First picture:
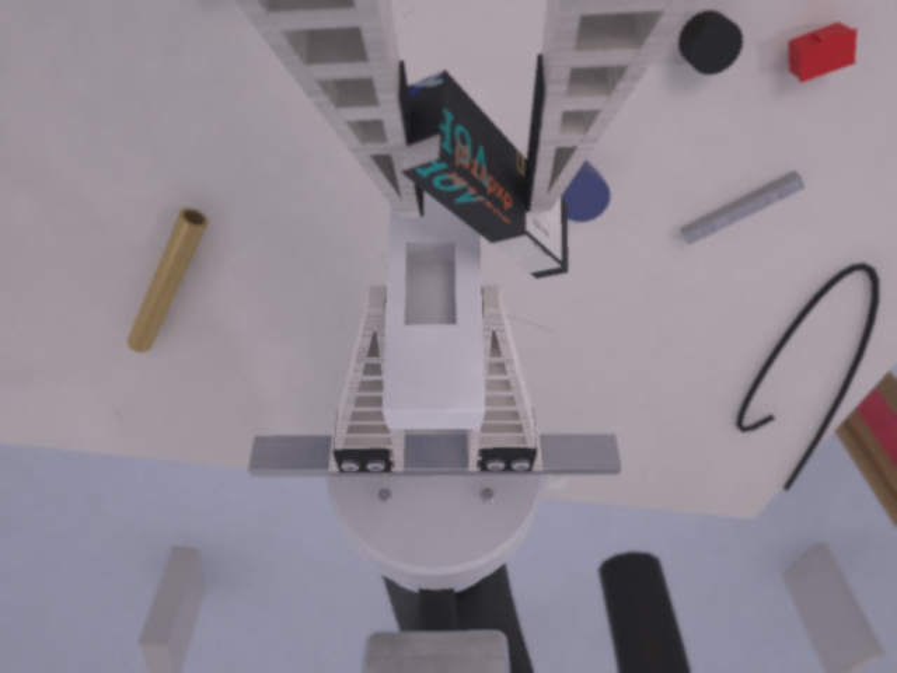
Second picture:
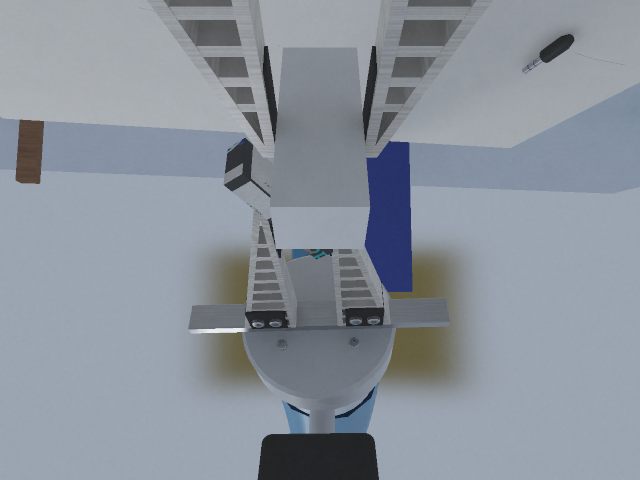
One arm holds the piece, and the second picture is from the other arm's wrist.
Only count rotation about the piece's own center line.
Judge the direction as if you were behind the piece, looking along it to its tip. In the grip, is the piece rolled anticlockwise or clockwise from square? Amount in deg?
Clockwise, 4°
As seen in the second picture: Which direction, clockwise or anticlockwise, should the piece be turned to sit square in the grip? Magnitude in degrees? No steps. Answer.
Clockwise, 4°
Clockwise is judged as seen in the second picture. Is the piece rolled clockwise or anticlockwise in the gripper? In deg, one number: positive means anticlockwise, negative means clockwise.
4
